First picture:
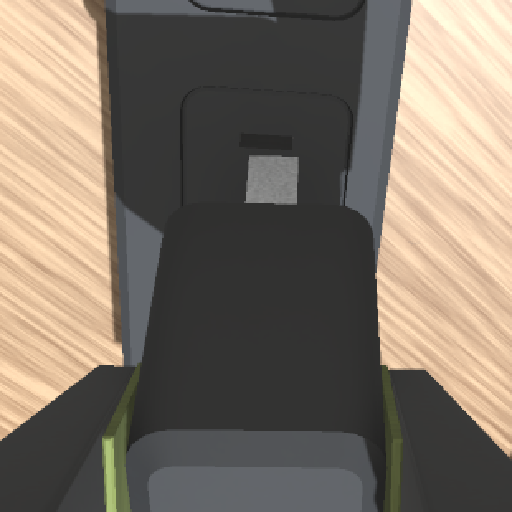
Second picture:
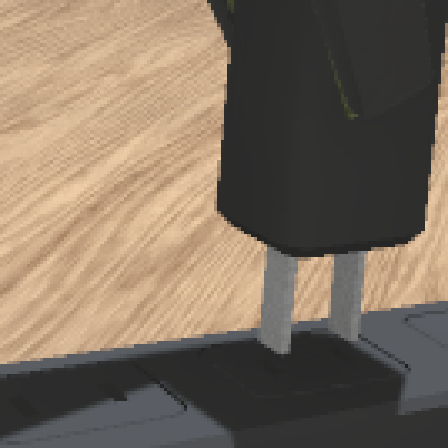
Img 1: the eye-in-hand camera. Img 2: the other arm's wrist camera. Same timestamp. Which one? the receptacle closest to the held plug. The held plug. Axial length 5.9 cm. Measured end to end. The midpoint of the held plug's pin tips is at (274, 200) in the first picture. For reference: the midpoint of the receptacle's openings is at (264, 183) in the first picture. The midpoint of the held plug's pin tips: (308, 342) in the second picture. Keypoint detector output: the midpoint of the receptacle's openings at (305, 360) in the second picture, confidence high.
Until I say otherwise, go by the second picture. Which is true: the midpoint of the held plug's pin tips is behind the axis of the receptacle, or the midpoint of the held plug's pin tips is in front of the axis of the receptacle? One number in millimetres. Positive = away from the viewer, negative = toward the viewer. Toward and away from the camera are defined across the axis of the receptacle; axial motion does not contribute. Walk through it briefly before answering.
The second picture: leading end at (308, 342), receptacle at (305, 360)
The first picture: leading end at (274, 200), receptacle at (264, 183)
Let g be the gap along the axis, d the offset away from the second picture's camera, and s the offset to the right in the second picture
s ≈ 0.2 mm
In the second picture it looks 2.8 mm out along the axis: 0.93 g + 0.37 d = 2.8
In the first picture it looks 1.5 mm across the axis (right is positive): 0.85 d - 0.52 s = 1.5
Solving: g = 2.3 mm, d = 1.9 mm
So: +1.9
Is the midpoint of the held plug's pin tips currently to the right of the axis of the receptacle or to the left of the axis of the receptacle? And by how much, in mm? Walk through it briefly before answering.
Leading end at (308, 342), receptacle at (305, 360)
Gap along the axis ≈ 2.3 mm
Pushed straight in, it lands at (307, 356)
Its miss has a component of 1.4 px to the right
Scale that way ≈ 6.53 px/mm
Offset = 1.4 / 6.53 = 0.2 mm
So: 0.2 mm right
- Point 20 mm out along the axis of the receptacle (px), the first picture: (258, 273)
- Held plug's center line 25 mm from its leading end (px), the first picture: (268, 319)
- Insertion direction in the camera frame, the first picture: [-0.02, -0.68, 0.74]
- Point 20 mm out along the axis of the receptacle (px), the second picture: (317, 236)
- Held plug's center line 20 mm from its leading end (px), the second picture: (320, 218)
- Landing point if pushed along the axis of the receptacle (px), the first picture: (274, 191)
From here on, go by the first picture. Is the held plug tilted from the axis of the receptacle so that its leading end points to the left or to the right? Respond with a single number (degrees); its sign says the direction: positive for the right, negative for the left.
0
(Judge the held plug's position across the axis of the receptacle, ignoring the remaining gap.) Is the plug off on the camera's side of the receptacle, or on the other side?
the other side
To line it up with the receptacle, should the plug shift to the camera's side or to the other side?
the camera's side
